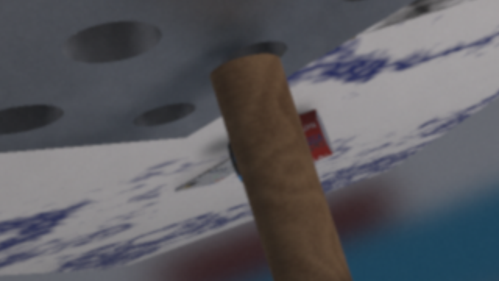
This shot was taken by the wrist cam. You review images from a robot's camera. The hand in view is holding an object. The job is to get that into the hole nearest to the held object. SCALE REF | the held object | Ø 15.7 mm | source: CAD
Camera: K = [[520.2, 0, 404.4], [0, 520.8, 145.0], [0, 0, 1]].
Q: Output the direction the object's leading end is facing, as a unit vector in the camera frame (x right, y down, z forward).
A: [-0.33, -0.94, 0.09]

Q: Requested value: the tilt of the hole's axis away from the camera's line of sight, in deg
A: 70°

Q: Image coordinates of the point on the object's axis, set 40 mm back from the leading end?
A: (300, 241)

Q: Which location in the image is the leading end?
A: (245, 68)

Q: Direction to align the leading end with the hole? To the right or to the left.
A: right

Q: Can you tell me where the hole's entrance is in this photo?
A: (254, 56)

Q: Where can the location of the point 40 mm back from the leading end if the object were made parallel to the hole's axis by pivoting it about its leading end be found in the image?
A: (307, 238)

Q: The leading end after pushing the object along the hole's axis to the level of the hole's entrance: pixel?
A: (238, 50)

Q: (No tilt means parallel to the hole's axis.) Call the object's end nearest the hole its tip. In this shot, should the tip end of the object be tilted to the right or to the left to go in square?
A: It should be tilted to the left.

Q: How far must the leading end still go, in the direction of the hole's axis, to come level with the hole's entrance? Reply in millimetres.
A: 5 mm

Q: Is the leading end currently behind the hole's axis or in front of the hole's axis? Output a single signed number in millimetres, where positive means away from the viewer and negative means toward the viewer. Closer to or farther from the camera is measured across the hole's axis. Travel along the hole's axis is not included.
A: -7

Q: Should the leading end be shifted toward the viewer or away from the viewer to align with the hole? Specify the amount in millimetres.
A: away, 7 mm
